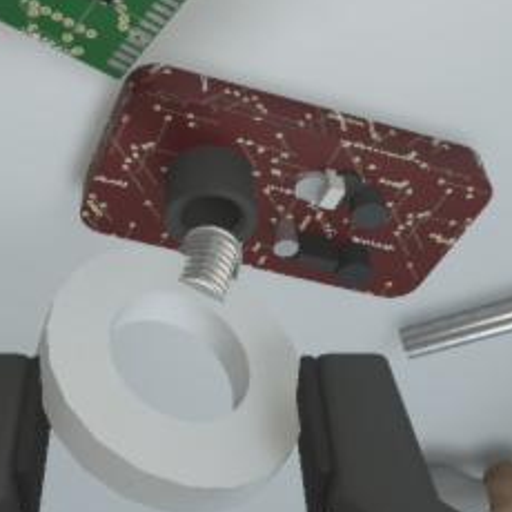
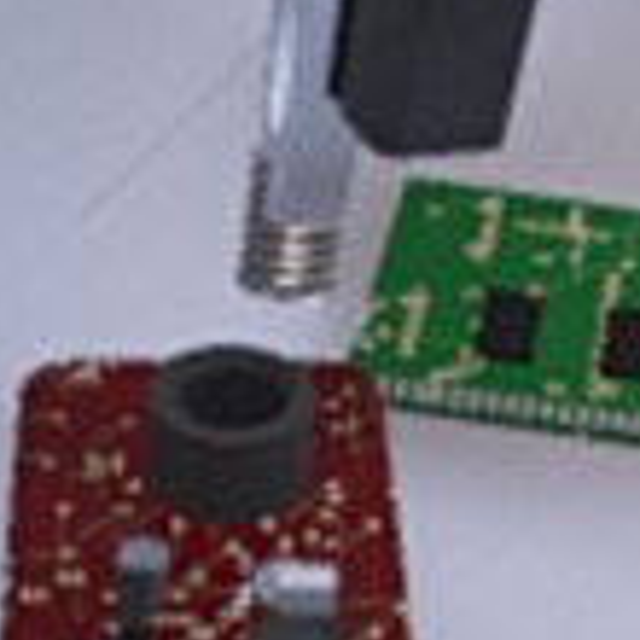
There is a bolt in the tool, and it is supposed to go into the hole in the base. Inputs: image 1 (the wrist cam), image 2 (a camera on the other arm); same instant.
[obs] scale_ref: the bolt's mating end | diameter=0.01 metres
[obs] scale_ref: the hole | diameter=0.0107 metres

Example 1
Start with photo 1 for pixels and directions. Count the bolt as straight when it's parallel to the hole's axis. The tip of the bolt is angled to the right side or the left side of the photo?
It is angled to the right side.
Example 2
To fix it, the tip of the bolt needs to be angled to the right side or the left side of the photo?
It needs to be angled to the left side.
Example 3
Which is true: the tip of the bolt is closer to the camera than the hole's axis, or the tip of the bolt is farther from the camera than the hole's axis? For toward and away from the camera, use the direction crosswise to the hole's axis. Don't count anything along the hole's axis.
closer
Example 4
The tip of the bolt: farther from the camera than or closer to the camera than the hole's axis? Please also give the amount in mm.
5.3 mm closer
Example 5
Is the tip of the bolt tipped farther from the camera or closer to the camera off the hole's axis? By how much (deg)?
13 degrees farther
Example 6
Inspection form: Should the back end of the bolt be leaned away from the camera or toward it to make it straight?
The back end should be leaned 13° away from the camera.
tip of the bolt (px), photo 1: (212, 249)
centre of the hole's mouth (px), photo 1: (210, 220)
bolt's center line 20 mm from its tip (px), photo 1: (181, 340)
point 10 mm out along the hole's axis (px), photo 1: (212, 268)
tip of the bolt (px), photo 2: (284, 289)
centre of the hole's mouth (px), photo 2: (230, 391)
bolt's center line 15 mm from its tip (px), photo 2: (304, 135)
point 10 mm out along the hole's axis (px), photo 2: (233, 305)
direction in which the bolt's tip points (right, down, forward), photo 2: [-0.12, 0.95, 0.28]
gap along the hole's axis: 10.5 mm
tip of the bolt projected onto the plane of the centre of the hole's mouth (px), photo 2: (280, 379)
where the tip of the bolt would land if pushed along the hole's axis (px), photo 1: (210, 199)
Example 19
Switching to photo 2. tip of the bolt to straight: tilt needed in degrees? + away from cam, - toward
+18°
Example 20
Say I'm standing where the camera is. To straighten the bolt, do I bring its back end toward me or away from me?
Toward
